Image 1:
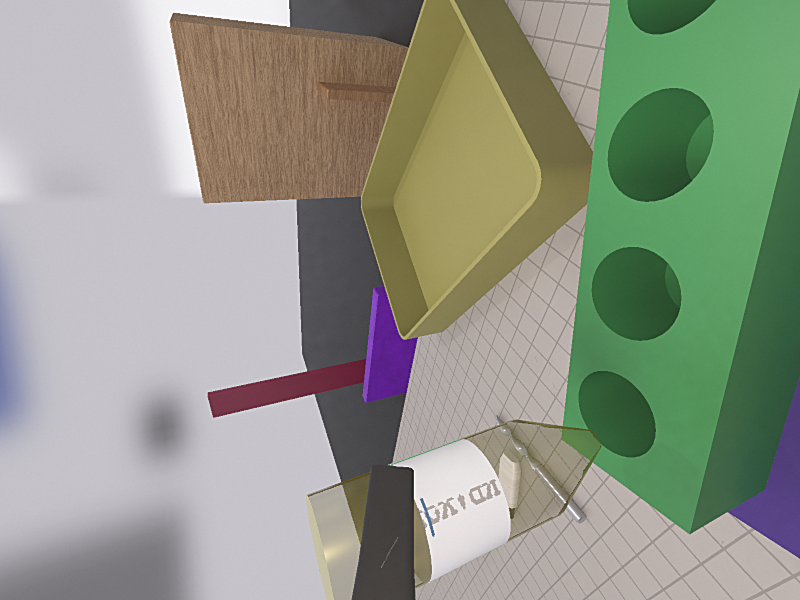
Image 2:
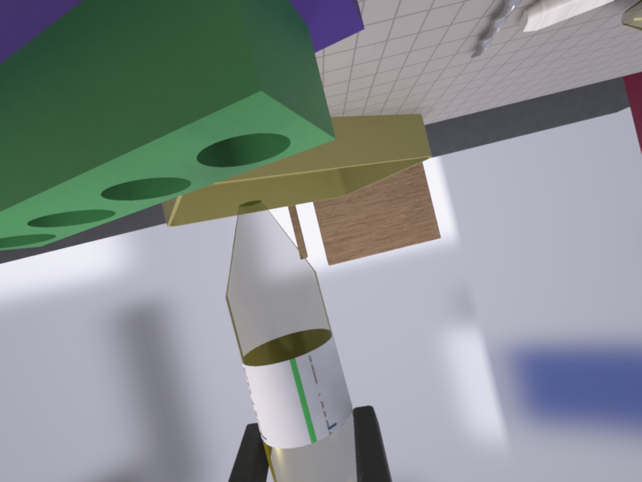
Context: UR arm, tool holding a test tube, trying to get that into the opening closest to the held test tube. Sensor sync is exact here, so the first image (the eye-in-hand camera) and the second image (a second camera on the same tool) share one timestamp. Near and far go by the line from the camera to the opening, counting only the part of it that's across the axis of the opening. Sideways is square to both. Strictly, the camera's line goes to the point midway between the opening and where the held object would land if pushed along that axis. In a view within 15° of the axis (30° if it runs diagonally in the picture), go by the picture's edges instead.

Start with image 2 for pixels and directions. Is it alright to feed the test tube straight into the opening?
No. Move the test tube 2.1 mm to the right and 5.6 mm away from the viewer. Then slide it straight in.
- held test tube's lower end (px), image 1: (591, 440)
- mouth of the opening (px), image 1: (613, 413)
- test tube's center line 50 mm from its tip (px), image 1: (446, 502)
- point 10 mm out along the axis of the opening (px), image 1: (590, 421)
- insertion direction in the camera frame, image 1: [0.91, -0.14, 0.38]
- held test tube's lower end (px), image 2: (250, 203)
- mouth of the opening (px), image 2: (245, 152)
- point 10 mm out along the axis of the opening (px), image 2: (253, 184)
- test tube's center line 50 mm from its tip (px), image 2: (296, 377)
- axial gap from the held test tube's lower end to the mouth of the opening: 16.2 mm
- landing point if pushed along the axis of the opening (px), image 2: (236, 147)
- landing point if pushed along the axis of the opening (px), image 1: (629, 425)
